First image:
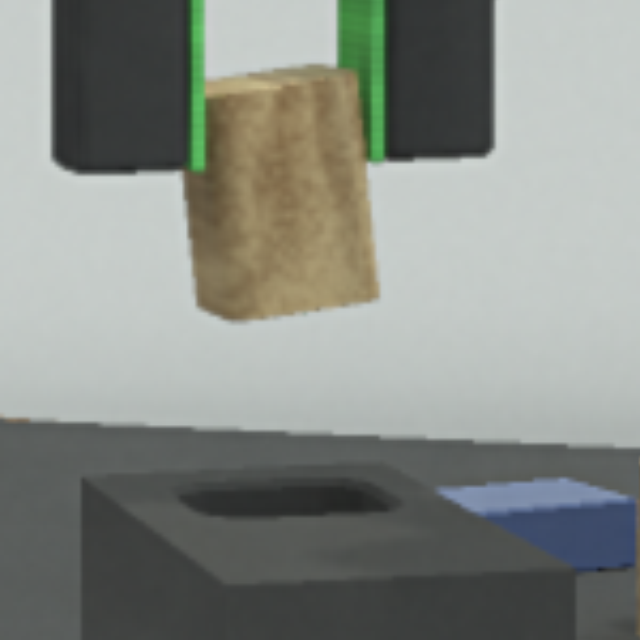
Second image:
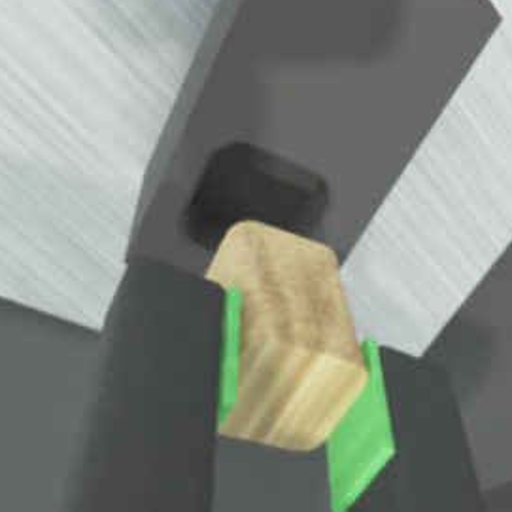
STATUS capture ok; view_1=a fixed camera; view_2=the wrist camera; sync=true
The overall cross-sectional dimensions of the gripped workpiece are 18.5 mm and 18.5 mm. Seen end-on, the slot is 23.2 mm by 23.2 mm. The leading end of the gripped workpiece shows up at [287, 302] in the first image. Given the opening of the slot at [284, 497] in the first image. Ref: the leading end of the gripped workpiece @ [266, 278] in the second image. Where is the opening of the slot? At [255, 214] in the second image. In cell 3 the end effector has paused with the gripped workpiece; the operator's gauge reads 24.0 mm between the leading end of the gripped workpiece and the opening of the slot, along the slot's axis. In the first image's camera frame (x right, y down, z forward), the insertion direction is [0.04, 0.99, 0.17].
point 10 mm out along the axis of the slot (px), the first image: [284, 415]
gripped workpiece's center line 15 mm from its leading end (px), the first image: [273, 177]
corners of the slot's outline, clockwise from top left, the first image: [164, 485], [352, 476], [409, 509], [213, 518]
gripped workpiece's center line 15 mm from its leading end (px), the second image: [276, 341]
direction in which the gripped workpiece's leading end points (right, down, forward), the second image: [-0.14, -0.67, 0.73]
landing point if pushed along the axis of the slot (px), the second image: [265, 201]
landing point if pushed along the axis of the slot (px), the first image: [287, 501]
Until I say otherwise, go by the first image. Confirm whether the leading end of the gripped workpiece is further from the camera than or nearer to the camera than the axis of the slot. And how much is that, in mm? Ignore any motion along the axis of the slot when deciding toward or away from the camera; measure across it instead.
3.1 mm nearer
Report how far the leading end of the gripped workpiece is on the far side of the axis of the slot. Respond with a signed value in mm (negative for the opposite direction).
-3.1
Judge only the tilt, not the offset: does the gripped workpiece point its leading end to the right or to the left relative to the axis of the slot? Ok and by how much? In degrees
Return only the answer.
6° right
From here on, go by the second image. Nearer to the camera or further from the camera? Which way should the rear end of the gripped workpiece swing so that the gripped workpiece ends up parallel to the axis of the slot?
nearer
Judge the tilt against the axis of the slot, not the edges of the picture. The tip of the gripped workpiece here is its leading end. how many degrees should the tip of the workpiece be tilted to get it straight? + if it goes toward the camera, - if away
-3°
